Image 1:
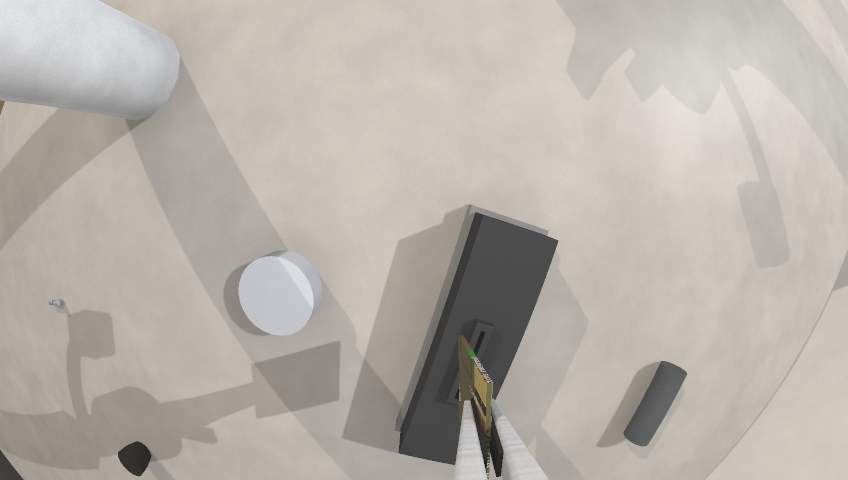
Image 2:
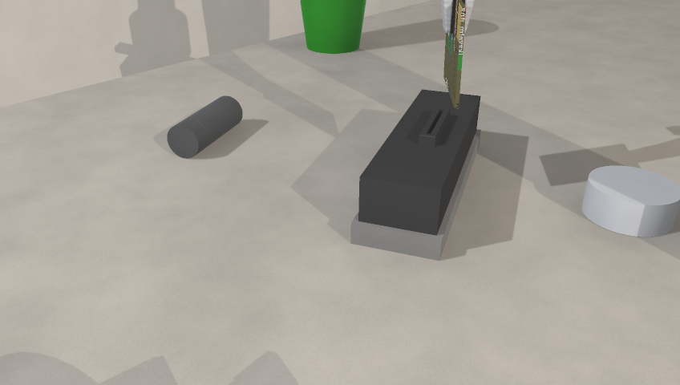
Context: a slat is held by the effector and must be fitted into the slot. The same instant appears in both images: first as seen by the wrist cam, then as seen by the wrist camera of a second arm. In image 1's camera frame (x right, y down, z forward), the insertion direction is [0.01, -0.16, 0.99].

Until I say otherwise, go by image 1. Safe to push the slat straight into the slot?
No. Swing the slat's tail end 5° left and 7° to the far side, pivoting on its leading end. Twist it 19° clockwise, as seen from its tail end. Move the slat 5 mm right and 6 mm to the far side. Then push it straight in.
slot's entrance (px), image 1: (469, 367)
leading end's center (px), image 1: (461, 377)
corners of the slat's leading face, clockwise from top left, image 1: (458, 335), (463, 334), (463, 416), (459, 416)
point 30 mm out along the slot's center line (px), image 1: (478, 400)
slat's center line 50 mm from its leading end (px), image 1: (486, 435)
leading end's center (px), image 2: (450, 92)
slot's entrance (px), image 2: (435, 120)
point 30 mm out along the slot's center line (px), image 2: (440, 68)
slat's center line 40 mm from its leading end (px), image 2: (455, 19)
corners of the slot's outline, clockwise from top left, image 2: (440, 109), (444, 109), (430, 133), (426, 133)
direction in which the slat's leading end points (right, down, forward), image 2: [0.05, 0.81, 0.58]
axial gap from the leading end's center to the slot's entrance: 18 mm
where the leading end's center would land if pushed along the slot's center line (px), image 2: (447, 124)
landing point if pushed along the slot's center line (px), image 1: (457, 359)

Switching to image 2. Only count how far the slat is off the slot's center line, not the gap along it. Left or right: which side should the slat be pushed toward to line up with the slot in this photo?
left

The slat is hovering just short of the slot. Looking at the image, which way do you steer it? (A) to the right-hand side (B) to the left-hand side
B
